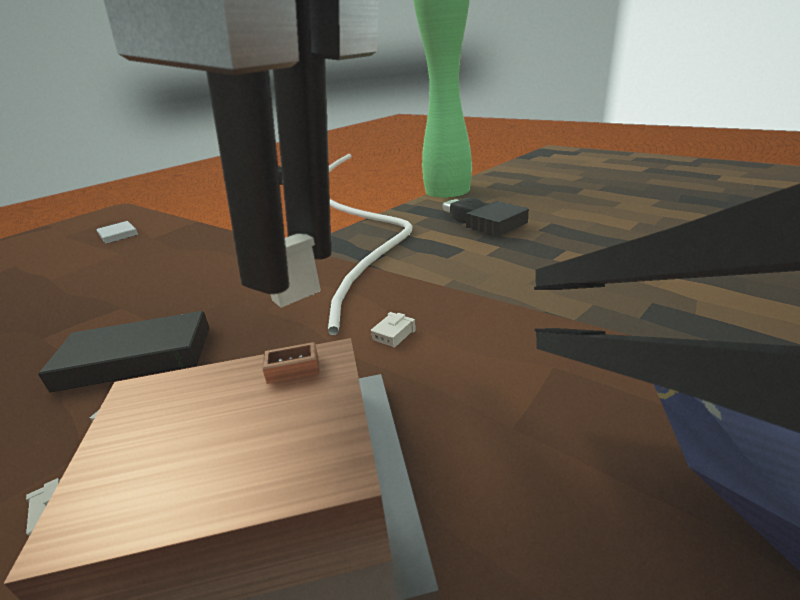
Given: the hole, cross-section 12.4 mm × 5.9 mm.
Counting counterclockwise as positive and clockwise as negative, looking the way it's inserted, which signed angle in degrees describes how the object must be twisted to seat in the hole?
-27°
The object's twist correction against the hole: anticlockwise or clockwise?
The twist correction is clockwise.
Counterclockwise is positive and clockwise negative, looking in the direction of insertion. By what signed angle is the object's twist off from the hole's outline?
+27°
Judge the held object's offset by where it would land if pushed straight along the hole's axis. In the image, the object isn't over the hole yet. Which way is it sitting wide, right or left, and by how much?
Right, 5.8 mm
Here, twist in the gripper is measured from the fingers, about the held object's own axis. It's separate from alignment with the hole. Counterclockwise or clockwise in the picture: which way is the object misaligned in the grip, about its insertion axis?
clockwise
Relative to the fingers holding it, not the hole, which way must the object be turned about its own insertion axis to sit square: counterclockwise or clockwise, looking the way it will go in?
Counterclockwise
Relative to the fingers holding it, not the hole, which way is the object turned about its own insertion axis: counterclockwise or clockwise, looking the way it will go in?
Clockwise
